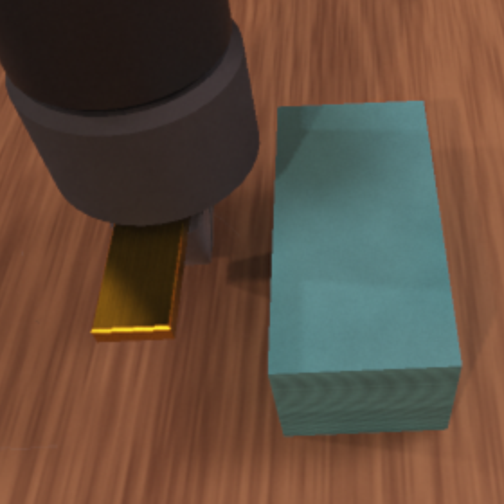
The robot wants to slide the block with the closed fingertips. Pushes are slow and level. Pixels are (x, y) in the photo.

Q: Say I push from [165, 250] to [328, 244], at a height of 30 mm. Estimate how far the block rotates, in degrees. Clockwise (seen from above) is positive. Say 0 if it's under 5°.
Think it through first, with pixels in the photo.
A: In the photo, it goes mostly right.
The center of mass is at [357, 258]. Projected to the push's height, it's at [357, 241].
The push's line passes through the center of mass.
Pushing right, through the center of mass, slides it with almost no turn.
Answer: 0
